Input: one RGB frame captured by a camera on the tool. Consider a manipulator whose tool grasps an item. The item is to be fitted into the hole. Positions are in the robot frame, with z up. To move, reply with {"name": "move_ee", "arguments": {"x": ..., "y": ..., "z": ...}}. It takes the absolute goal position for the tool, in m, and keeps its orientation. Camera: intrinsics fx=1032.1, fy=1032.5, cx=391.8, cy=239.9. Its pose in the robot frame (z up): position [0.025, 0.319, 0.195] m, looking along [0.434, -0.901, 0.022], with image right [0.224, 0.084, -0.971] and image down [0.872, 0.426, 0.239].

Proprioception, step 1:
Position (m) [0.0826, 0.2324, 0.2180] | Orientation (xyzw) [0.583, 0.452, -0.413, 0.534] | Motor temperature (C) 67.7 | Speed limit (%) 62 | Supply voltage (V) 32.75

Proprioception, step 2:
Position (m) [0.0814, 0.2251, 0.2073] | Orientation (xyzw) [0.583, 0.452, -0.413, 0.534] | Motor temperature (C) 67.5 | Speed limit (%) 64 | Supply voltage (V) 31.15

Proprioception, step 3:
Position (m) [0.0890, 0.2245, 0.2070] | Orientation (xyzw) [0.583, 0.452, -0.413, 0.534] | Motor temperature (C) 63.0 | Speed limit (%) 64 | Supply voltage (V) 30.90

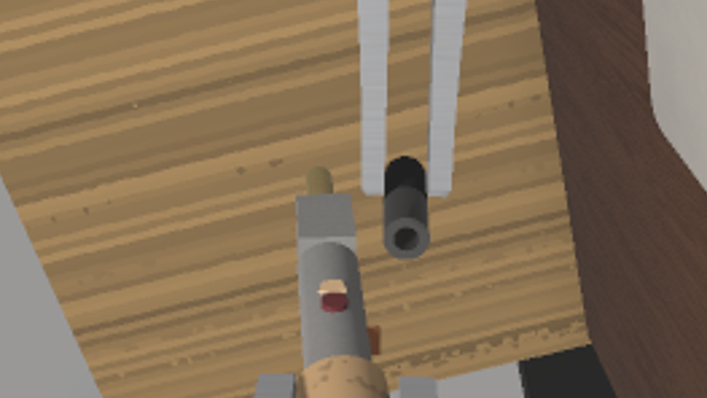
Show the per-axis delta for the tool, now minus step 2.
[0.0076, -0.0006, -0.0003]

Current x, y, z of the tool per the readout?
[0.0890, 0.2245, 0.2070]
